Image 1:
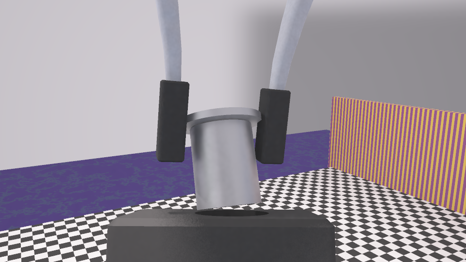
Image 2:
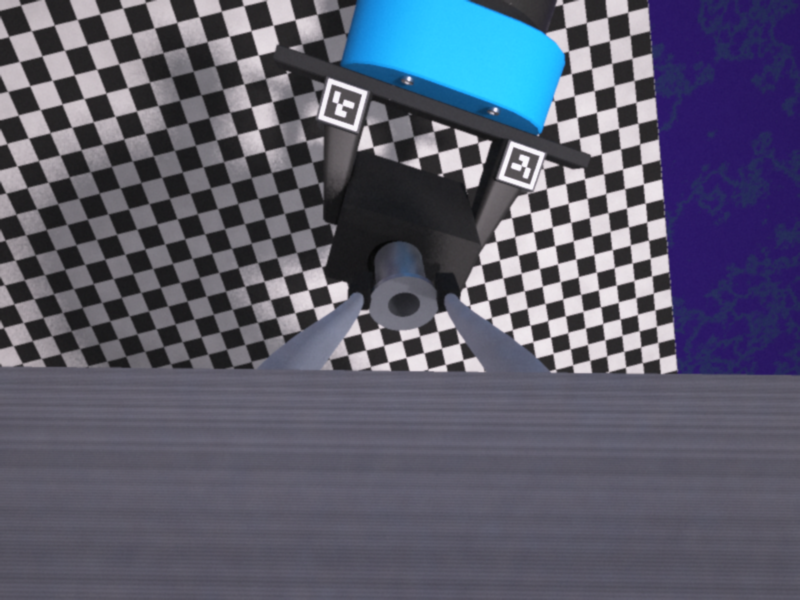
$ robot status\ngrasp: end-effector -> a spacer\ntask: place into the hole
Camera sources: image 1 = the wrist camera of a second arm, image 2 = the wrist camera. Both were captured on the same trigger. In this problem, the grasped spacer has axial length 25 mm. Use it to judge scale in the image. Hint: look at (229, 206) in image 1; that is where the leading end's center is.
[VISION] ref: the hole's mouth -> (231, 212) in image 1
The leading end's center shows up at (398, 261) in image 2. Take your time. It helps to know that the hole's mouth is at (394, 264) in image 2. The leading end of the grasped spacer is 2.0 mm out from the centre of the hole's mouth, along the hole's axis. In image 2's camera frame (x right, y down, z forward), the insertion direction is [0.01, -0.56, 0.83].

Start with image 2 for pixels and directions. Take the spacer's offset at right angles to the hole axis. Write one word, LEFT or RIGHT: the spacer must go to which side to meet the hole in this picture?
LEFT

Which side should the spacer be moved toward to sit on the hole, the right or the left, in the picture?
left

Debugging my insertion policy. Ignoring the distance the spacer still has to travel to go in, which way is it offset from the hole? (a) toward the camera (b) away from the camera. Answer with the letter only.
a

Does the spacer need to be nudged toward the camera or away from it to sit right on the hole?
Away from it
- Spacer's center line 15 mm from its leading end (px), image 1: (223, 153)
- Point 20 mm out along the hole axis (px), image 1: (232, 143)
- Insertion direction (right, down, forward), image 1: [0.00, 0.99, -0.13]
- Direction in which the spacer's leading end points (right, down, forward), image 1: [0.12, 0.97, -0.21]
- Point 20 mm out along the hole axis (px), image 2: (393, 293)
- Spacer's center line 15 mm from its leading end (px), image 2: (401, 286)
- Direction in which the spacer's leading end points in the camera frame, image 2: [-0.08, -0.65, 0.76]
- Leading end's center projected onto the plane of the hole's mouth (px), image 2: (398, 258)
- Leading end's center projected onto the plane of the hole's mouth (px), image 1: (229, 213)

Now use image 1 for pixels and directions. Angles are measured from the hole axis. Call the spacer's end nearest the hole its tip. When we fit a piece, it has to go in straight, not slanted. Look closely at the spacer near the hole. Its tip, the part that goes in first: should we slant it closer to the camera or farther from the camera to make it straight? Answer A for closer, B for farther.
B
